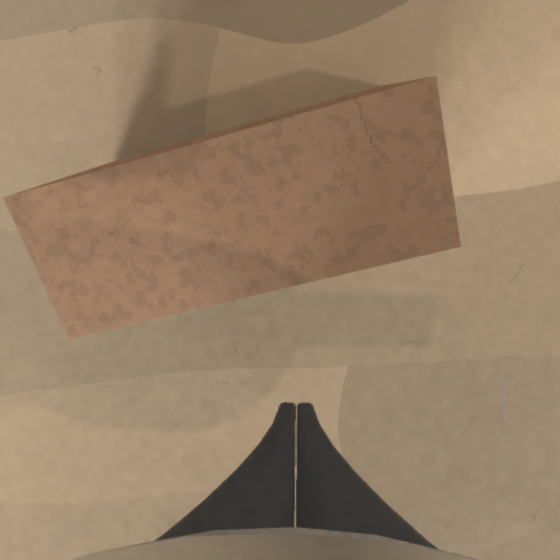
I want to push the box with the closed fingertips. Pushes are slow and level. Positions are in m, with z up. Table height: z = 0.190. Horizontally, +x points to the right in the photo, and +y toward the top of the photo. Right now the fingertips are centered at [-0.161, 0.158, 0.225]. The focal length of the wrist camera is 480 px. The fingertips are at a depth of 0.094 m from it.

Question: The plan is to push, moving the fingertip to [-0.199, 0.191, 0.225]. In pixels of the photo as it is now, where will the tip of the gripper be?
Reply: [78, 252]

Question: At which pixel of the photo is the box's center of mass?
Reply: [247, 194]

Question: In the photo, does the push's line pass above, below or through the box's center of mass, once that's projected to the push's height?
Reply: Below it

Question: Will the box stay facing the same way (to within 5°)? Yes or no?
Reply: No

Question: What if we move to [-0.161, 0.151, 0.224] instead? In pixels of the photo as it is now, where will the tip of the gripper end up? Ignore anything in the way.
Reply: [295, 441]

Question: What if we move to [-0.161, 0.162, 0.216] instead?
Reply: [294, 370]

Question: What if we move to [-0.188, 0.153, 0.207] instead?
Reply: [180, 383]

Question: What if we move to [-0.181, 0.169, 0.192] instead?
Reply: [217, 296]

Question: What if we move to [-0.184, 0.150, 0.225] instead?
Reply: [180, 442]
